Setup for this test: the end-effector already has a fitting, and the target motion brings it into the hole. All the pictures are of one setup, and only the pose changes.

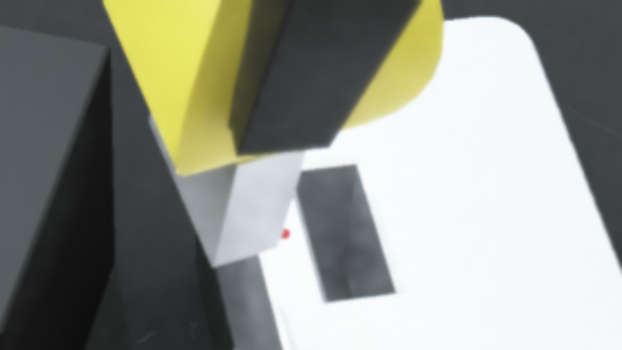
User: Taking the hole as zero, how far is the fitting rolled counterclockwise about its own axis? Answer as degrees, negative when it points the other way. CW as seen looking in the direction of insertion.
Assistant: 12
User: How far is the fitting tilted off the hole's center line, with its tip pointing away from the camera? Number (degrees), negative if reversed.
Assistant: 10
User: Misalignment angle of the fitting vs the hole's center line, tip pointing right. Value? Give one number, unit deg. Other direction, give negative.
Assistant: -6

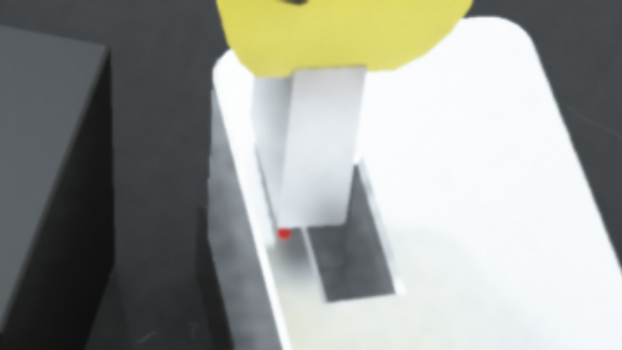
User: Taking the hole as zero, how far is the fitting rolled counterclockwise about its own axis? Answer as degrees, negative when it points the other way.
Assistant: -2
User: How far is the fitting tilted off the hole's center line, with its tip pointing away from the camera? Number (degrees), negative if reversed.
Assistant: -8
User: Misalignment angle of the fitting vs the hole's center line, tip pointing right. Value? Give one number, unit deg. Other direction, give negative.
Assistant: -1

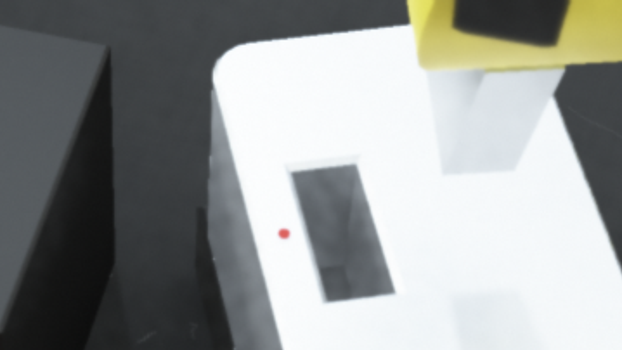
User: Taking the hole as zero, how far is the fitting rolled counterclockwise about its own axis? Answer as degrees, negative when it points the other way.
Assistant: -4
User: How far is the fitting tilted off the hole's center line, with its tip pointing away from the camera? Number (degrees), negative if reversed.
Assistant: 14
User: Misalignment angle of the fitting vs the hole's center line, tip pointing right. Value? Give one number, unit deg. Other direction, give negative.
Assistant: -6

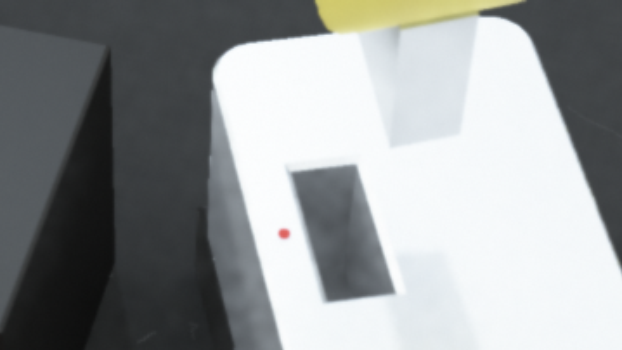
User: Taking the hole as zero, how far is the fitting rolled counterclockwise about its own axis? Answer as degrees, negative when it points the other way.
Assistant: 1
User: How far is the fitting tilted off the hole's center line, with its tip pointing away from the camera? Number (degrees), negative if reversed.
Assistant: 11
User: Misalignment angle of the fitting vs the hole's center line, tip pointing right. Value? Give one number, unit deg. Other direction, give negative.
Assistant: 2

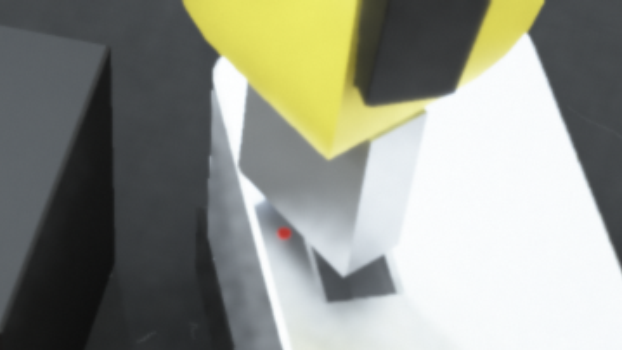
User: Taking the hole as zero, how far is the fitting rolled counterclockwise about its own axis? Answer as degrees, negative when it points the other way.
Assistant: 27
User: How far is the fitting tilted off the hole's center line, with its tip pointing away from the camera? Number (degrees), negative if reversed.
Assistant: -1
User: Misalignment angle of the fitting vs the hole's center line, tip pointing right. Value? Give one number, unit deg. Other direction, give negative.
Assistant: -2

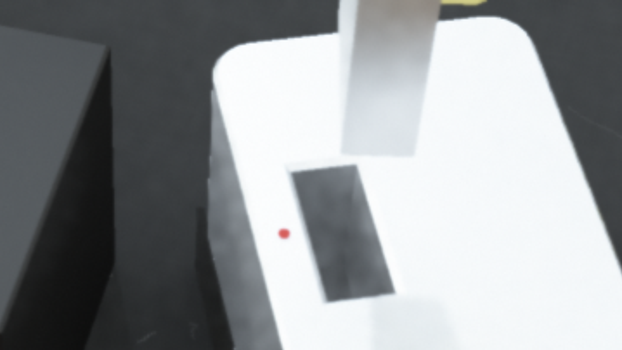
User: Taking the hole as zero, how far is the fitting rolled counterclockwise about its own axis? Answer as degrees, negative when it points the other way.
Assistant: -12
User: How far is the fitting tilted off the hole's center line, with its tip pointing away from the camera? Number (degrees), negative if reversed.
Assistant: 0
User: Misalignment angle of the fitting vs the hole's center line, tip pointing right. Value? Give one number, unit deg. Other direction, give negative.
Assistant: 0

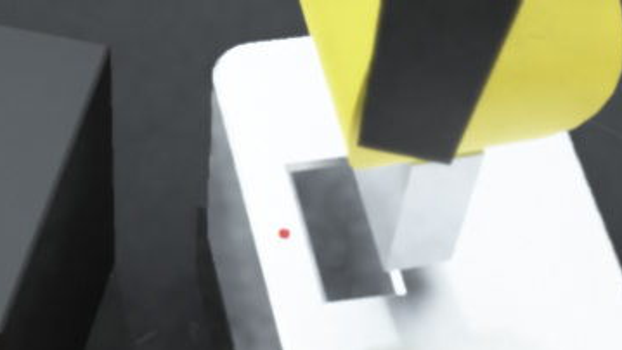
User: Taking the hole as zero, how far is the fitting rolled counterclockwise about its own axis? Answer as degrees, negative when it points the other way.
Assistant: 3
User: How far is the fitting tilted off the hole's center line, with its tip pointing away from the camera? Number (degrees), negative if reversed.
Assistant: 9
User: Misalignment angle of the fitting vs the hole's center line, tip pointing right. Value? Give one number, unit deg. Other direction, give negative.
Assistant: -3

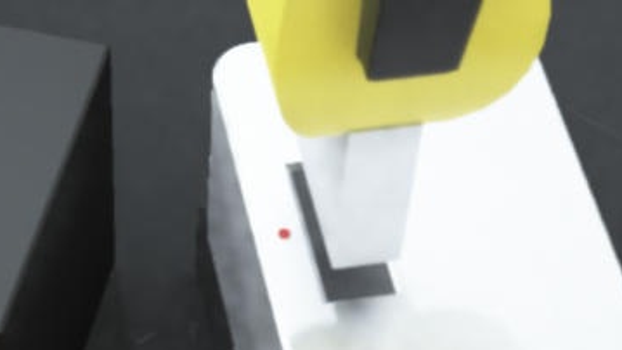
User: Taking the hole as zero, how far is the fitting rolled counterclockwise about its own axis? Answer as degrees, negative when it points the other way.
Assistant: 0
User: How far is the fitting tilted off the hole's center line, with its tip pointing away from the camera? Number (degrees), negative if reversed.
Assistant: 0
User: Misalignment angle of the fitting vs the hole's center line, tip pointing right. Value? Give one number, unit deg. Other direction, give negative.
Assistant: 0
